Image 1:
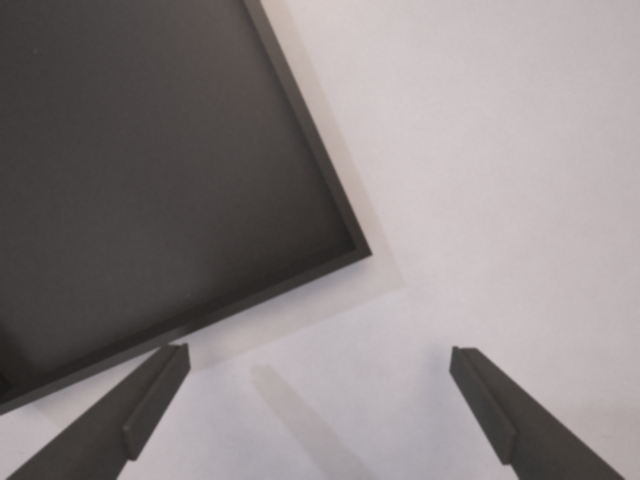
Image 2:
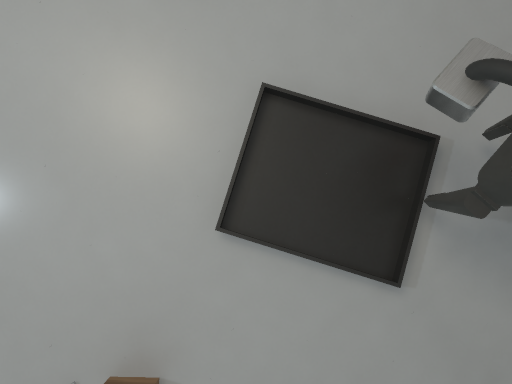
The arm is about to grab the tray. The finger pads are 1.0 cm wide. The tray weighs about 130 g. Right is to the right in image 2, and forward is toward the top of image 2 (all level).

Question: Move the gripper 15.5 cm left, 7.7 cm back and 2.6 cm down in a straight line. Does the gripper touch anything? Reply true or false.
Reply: true
